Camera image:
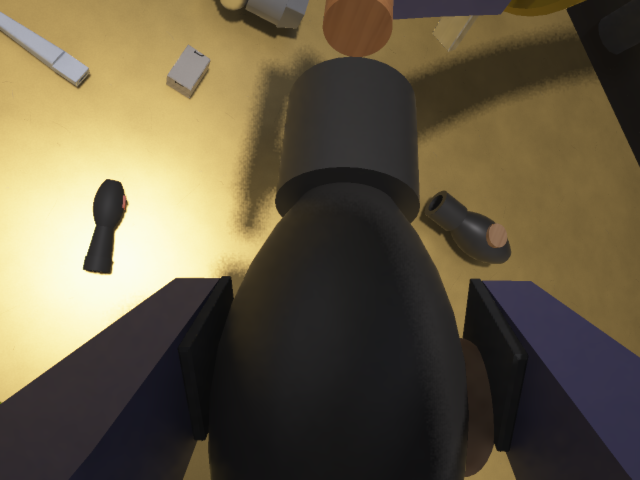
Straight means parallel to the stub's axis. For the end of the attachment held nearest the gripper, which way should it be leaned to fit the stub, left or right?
left
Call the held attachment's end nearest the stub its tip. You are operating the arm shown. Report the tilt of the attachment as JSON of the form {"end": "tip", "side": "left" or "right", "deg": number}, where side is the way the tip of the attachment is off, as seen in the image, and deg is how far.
{"end": "tip", "side": "left", "deg": 2}
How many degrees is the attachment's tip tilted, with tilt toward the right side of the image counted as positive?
-2°
